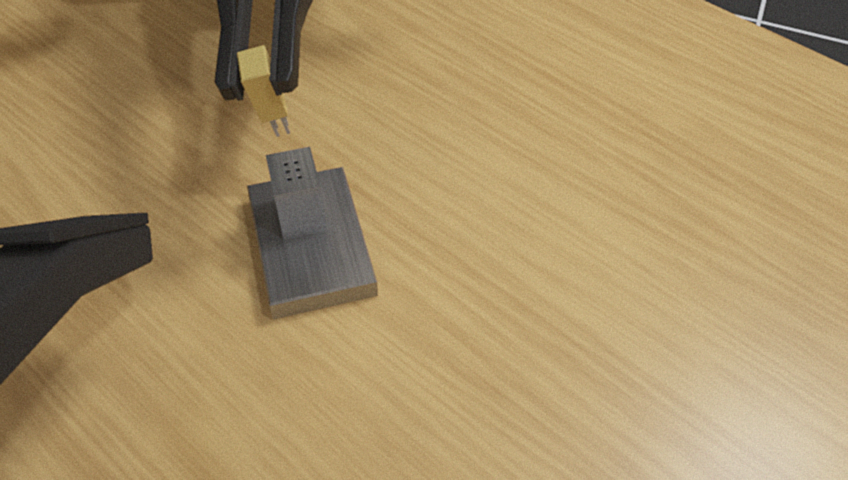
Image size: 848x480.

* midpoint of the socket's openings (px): (292, 170)
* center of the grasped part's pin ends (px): (281, 125)
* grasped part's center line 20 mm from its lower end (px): (254, 67)
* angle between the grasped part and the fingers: 90°
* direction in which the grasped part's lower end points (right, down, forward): [0.13, 0.50, 0.86]
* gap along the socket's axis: 11.3 mm
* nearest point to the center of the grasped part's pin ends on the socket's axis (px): (286, 137)
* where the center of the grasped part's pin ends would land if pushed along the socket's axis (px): (288, 159)

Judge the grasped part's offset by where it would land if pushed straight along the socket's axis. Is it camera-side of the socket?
No.

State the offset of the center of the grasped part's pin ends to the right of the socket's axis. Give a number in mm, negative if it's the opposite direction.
-0.6

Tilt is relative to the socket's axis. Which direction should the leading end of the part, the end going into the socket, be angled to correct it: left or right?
left

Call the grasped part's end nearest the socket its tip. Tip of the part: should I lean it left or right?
Left.

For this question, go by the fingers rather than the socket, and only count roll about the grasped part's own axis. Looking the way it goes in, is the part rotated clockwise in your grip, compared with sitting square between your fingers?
No

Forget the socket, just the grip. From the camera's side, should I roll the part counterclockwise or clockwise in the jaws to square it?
clockwise

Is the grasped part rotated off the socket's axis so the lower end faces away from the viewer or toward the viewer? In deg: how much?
away, 5°

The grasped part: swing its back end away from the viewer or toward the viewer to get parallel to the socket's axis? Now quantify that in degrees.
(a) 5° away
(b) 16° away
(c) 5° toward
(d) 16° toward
a

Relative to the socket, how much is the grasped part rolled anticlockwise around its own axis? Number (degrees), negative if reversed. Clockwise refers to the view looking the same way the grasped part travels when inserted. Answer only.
-3
